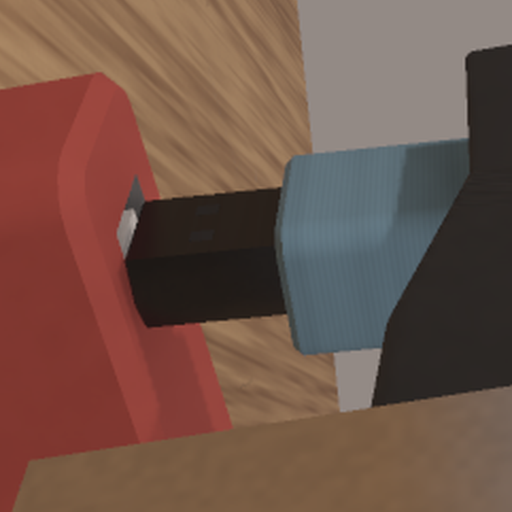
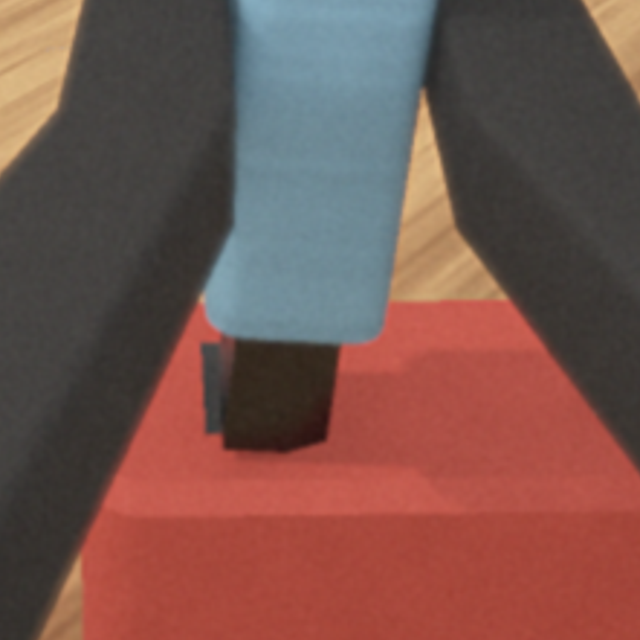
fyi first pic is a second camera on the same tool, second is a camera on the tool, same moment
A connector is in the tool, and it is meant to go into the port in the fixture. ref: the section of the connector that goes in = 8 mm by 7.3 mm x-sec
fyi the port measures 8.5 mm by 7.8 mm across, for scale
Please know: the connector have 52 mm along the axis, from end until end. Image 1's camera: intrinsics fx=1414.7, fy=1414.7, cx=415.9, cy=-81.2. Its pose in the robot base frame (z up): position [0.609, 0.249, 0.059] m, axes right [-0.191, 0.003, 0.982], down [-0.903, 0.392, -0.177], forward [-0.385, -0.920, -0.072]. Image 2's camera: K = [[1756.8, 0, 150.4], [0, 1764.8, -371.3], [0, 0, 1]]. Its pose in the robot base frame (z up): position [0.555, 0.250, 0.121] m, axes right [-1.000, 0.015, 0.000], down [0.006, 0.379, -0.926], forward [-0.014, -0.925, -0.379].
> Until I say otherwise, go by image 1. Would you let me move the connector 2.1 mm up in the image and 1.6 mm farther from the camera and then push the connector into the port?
Not yet. Swing the connector's back end 4 degrees up in the image and 2 degrees closer to the camera, pivoting on its tip. Then make that move, and guide it straight in.
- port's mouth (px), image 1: (139, 241)
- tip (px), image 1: (141, 268)
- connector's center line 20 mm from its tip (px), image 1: (391, 243)
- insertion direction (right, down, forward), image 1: [-0.98, 0.18, 0.07]
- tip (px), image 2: (271, 409)
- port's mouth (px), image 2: (256, 386)
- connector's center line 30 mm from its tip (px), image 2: (318, 51)
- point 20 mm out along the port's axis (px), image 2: (263, 158)
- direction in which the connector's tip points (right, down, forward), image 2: [-0.07, 0.92, 0.38]
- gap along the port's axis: 0.4 mm
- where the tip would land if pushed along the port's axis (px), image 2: (271, 413)
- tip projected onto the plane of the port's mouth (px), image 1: (136, 269)
